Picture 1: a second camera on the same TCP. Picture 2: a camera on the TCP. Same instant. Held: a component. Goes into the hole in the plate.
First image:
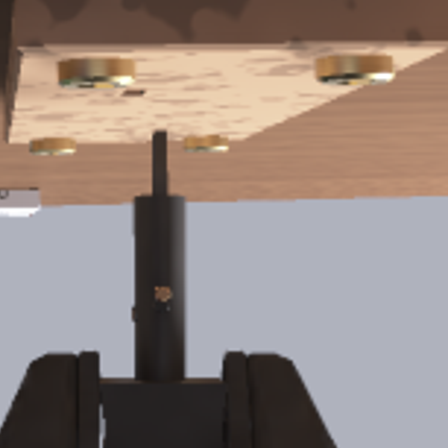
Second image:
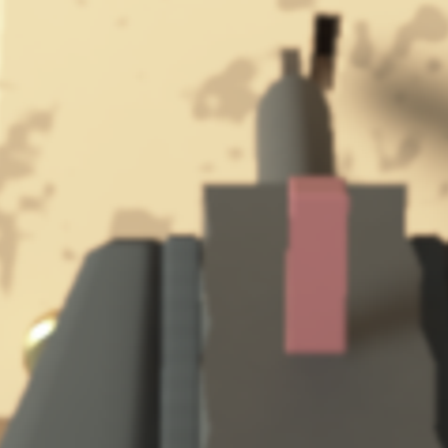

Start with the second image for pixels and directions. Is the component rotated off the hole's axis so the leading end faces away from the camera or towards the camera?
towards

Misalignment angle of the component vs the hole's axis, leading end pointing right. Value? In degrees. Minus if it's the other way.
-1

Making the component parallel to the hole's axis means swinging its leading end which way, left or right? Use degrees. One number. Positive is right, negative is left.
1
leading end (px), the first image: [159, 133]
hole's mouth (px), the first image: [133, 93]
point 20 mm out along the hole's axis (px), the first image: [139, 338]
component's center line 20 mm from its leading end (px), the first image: [160, 381]
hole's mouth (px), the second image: [325, 53]
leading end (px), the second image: [290, 81]
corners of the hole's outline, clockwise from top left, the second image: [315, 12], [344, 15], [335, 93], [307, 91]
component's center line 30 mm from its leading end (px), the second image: [311, 401]
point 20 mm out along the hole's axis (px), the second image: [334, 226]
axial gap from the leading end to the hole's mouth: 3.4 mm
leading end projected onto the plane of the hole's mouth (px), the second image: [290, 55]
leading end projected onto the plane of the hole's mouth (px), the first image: [158, 92]

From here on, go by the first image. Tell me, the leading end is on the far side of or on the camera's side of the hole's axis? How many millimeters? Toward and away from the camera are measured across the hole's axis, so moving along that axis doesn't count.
camera's side, 0.1 mm
